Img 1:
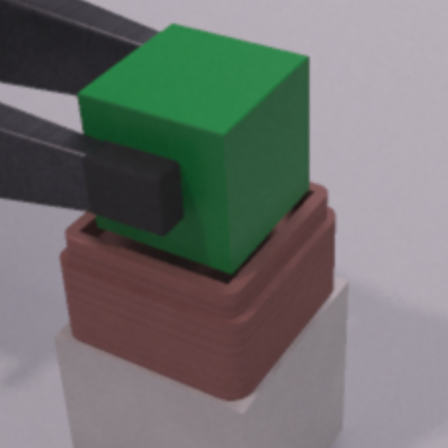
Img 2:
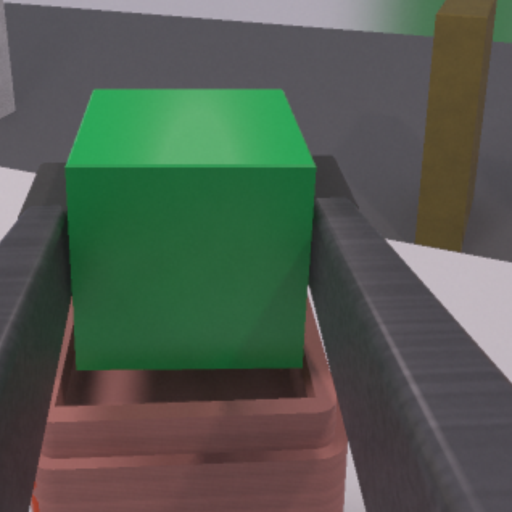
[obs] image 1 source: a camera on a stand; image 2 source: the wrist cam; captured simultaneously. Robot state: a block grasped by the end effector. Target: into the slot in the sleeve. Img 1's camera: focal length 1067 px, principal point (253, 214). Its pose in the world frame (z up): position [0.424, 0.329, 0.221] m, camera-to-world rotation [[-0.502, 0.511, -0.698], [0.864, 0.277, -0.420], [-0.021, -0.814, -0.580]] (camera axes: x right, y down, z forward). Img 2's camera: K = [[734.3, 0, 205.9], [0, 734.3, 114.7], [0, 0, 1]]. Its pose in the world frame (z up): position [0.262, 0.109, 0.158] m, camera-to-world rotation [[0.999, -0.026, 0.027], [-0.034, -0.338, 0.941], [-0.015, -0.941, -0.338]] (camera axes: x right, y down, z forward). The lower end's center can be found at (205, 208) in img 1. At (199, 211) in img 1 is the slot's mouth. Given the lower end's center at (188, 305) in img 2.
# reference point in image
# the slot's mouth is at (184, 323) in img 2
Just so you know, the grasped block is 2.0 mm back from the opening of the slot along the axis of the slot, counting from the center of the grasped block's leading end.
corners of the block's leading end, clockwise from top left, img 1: (97, 228), (183, 150), (310, 188), (232, 275)
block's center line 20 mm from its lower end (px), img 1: (199, 132)
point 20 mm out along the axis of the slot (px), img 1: (194, 135)
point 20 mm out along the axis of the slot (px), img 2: (181, 220)
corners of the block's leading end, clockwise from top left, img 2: (99, 254), (274, 253), (302, 369), (76, 372)
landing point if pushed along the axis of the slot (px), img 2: (188, 315)
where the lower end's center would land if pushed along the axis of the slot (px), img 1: (206, 215)
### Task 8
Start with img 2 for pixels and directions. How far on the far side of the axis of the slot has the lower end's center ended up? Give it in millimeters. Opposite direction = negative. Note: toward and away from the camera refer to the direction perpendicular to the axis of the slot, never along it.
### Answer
2.3
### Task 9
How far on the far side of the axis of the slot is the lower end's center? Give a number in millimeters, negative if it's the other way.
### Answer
2.3
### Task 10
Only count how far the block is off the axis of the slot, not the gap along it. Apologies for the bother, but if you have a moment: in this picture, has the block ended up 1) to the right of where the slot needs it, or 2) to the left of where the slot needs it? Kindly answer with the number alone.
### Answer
1
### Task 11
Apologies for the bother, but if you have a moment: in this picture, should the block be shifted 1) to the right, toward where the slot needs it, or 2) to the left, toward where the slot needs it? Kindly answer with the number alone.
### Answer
2
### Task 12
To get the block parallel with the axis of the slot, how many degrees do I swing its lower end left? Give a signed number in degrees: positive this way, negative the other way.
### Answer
-1.6
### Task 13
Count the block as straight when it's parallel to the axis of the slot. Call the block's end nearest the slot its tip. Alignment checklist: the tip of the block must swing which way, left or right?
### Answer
right
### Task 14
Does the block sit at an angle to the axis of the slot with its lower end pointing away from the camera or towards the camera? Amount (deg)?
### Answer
0.0 degrees
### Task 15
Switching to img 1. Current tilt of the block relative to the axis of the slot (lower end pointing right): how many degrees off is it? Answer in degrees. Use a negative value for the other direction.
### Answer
0.9
